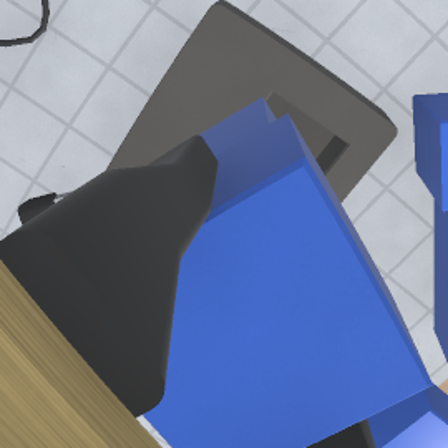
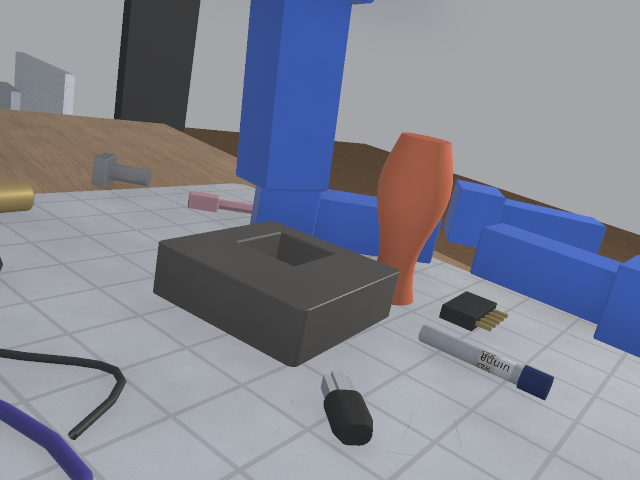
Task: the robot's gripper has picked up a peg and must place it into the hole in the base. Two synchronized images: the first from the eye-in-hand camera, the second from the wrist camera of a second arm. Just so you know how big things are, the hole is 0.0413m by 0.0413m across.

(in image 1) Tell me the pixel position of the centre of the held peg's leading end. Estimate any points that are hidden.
[245, 161]
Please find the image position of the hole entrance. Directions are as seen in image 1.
[284, 154]
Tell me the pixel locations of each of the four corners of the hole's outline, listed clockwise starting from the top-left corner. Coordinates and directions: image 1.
[273, 92], [348, 144], [294, 212], [220, 165]
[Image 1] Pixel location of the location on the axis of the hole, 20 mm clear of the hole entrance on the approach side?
[285, 168]
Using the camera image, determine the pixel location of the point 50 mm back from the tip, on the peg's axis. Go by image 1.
[246, 201]
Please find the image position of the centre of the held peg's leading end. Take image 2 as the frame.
[280, 184]
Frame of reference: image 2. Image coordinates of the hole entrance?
[287, 247]
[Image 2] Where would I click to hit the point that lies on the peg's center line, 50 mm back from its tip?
[291, 89]
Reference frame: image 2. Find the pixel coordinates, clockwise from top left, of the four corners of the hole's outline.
[237, 241], [281, 232], [334, 253], [294, 265]
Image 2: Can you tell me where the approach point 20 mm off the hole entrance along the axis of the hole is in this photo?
[293, 215]
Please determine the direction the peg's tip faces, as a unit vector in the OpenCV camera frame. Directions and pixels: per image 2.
[-0.12, 0.96, 0.26]
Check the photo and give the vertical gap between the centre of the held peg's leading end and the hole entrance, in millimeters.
40.4 mm
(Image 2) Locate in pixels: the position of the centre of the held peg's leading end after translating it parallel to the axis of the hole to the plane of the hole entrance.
[268, 253]
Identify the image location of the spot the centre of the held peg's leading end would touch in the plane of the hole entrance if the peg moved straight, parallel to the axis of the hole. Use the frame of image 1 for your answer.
[247, 133]
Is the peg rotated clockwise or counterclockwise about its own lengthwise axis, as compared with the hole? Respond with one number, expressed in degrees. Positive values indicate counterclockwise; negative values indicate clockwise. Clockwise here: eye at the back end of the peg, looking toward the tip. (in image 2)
-24
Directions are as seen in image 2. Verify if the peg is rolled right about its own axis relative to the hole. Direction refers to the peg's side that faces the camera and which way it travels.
no
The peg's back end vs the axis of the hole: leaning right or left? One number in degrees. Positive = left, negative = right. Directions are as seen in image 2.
4
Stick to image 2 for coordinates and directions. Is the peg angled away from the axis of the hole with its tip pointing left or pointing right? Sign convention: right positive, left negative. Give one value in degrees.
4
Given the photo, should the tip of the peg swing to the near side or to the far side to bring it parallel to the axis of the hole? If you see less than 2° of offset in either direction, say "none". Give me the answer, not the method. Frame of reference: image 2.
none
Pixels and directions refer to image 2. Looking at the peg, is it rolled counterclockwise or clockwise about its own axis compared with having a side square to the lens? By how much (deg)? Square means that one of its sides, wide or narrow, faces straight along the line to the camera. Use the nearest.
counterclockwise, 29°
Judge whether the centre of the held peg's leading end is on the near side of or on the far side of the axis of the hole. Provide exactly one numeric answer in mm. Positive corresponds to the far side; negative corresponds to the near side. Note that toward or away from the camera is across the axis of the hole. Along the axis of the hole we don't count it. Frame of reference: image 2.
-16.3
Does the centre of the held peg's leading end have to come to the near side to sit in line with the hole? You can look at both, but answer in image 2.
no
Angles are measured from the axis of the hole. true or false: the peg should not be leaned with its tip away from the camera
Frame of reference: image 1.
true
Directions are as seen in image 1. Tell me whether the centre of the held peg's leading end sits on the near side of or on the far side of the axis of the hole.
near side
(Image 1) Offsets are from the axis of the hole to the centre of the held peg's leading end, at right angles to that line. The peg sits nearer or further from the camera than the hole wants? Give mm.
Nearer, 10.5 mm.
